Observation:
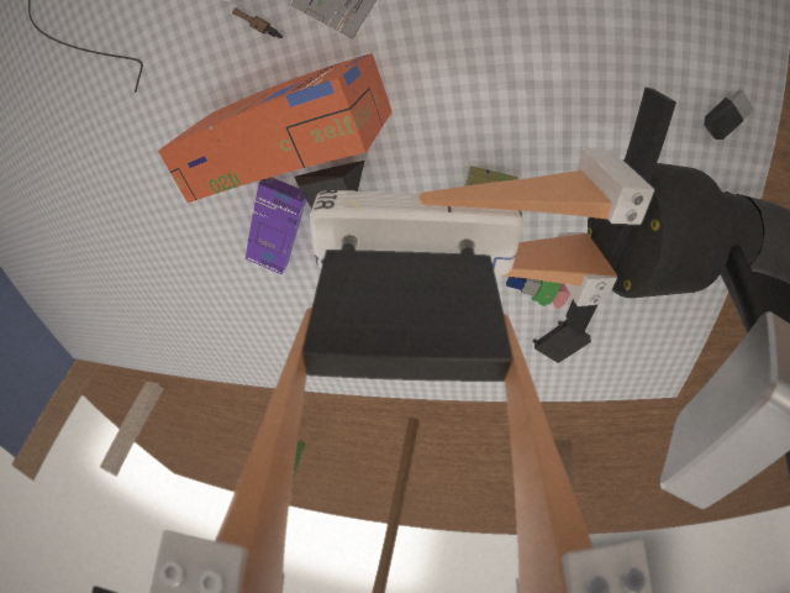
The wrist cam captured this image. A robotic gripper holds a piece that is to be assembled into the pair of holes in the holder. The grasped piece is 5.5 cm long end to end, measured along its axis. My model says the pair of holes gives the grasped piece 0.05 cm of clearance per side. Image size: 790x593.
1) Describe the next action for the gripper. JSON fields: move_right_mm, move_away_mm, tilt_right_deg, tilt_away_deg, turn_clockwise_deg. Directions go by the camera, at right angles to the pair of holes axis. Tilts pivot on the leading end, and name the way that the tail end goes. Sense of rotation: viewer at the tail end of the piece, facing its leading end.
{"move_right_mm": 0.1, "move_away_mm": 0.0, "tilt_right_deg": 0, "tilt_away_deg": 0, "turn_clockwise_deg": 0}
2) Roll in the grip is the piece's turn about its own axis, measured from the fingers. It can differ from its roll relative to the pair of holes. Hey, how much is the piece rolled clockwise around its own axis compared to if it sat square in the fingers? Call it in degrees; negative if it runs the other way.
0
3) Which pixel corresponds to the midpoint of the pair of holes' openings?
(408, 244)
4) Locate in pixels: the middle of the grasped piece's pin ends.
(408, 249)
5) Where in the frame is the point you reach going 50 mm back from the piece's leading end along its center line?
(407, 357)
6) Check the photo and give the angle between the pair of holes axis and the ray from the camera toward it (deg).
37°
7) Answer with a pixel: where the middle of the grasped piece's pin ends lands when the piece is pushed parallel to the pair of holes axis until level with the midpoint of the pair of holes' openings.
(408, 244)
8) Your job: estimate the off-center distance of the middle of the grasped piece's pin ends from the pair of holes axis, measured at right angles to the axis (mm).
0.1 mm
